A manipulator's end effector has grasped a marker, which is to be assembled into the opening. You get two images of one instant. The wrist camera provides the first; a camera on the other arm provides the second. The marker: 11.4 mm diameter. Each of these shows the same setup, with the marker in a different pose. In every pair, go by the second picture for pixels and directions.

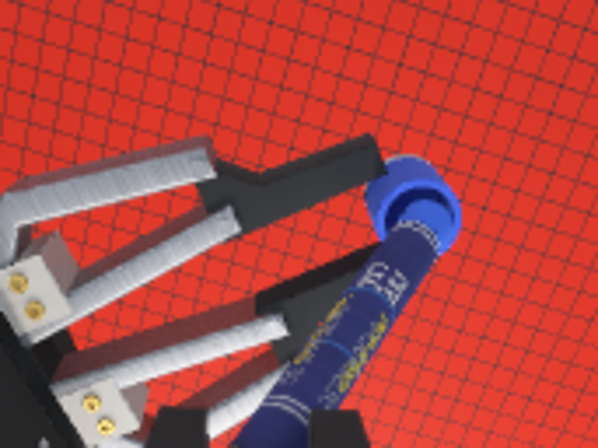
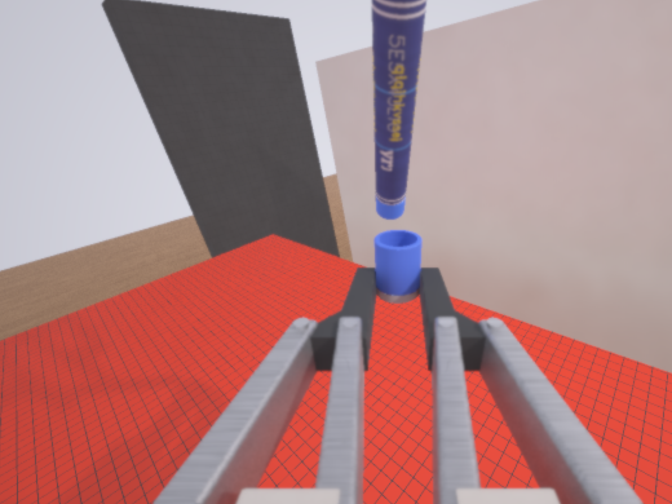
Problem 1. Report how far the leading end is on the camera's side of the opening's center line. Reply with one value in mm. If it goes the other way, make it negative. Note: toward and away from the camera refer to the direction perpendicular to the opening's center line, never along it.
-1
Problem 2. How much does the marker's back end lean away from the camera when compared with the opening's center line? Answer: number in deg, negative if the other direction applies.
-33
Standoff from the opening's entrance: 12 mm

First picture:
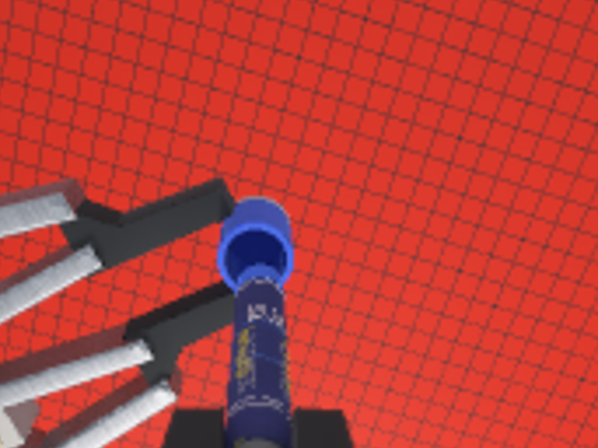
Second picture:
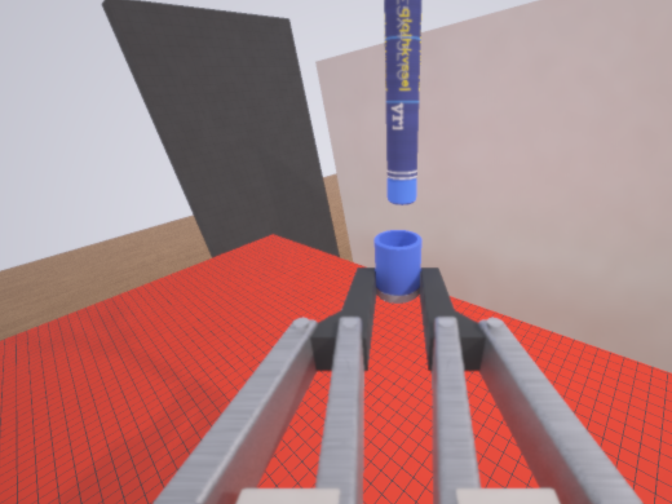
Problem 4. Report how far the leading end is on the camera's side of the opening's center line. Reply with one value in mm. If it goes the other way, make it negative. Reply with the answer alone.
-1
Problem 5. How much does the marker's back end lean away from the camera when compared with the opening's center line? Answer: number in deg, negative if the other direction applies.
0
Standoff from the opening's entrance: 16 mm
